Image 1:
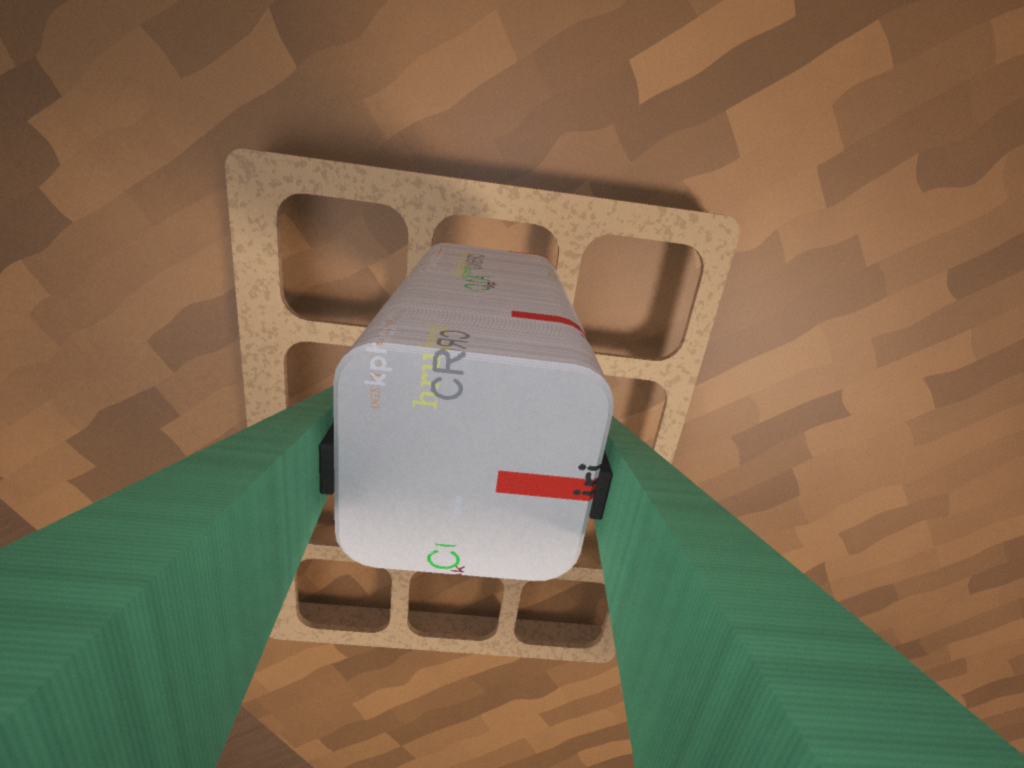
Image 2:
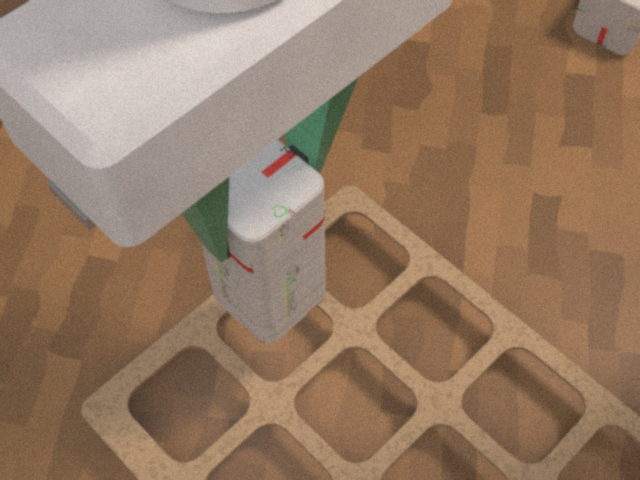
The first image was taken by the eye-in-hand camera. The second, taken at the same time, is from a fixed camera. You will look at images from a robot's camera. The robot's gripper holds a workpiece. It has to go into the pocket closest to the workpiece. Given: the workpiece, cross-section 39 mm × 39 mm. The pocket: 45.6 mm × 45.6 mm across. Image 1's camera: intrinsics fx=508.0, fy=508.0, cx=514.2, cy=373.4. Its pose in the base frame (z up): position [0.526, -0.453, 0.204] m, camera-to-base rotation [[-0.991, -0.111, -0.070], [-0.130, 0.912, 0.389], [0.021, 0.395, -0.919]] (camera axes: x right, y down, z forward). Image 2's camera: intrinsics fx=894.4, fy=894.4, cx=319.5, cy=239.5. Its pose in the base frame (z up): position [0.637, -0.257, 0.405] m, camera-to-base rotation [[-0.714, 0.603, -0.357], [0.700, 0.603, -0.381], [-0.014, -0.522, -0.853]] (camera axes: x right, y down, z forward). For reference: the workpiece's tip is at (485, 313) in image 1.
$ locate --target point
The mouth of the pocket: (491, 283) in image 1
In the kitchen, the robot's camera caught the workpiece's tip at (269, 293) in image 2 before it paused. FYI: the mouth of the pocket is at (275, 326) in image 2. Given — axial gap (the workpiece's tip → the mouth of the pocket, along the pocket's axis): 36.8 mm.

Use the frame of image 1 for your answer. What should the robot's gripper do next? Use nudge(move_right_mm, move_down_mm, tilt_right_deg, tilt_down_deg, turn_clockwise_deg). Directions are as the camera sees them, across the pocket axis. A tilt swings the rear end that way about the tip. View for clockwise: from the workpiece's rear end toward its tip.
nudge(1.2, -0.6, 0, 0, 0)
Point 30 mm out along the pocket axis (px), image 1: (489, 305)
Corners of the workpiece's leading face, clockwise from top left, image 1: (427, 242), (556, 259), (537, 376), (419, 363)
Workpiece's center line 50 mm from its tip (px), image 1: (477, 381)
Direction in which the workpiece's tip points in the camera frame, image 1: [-0.02, -0.39, 0.92]
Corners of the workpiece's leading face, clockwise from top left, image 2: (210, 293), (272, 242), (329, 293), (267, 347)
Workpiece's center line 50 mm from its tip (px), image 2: (261, 233)
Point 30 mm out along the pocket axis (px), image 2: (271, 297)
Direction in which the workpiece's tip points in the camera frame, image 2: [0.01, 0.52, 0.85]
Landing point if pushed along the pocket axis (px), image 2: (274, 329)
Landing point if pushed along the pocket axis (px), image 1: (488, 285)
